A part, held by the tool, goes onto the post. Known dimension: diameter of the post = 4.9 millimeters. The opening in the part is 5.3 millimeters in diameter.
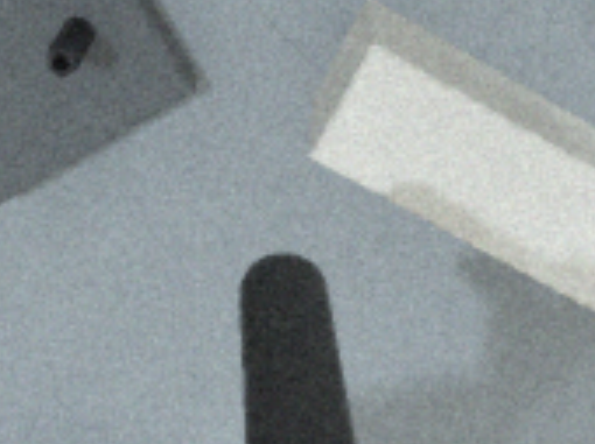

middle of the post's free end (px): (60, 62)
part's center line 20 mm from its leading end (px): (292, 375)
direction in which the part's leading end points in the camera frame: [-0.06, -0.50, 0.86]
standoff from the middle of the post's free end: 6.59 cm
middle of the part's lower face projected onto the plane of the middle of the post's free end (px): (295, 113)
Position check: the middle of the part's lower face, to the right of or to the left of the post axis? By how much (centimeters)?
3.24 cm right
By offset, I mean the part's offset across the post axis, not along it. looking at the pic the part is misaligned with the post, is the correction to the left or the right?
to the left
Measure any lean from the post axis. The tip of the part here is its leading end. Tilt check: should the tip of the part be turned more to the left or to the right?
right
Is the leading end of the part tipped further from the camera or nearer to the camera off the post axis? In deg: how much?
2° further
